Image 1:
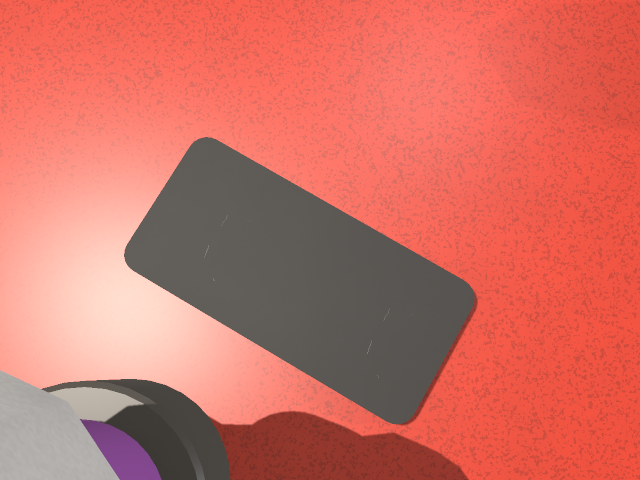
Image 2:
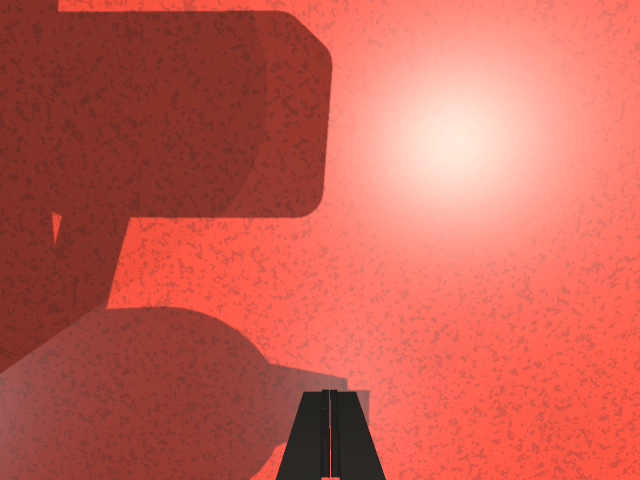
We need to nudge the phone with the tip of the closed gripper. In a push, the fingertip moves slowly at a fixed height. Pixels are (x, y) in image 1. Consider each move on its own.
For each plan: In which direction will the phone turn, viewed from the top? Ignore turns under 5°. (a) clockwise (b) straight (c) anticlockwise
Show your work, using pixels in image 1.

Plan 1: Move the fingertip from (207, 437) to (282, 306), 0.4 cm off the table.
Center of mass: (298, 276)
The line of the push goes through the center of mass.
That leaves almost no lever to turn it.
Answer: b

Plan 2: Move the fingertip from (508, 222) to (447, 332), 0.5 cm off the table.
Center of mass: (298, 276)
Looking along the push, its line passes 7.2 cm left of the center of mass.
Pushing on the left turns it clockwise.
Answer: a

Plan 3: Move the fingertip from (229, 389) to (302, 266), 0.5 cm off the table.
Center of mass: (298, 276)
Looking along the push, its line passes 0.1 cm left of the center of mass.
That leaves almost no lever to turn it.
Answer: b
